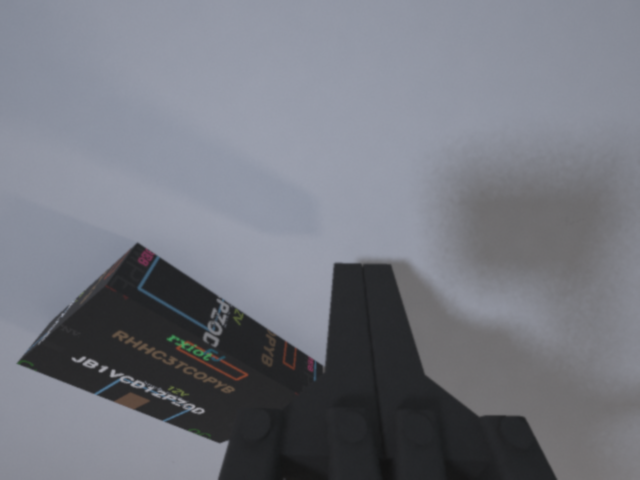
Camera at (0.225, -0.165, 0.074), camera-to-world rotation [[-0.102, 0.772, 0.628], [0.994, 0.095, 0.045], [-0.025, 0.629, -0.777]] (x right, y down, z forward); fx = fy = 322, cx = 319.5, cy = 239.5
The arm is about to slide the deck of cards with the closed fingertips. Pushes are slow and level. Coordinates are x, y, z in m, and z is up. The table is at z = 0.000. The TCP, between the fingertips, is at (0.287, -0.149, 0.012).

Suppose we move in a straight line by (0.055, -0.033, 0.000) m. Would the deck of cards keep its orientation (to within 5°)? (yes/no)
no

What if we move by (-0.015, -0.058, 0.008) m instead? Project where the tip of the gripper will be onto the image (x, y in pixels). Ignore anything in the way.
(111, 234)

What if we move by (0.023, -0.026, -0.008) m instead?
(268, 303)

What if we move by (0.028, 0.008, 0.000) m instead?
(369, 340)

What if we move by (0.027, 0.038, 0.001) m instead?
(460, 349)

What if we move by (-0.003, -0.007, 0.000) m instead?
(336, 270)
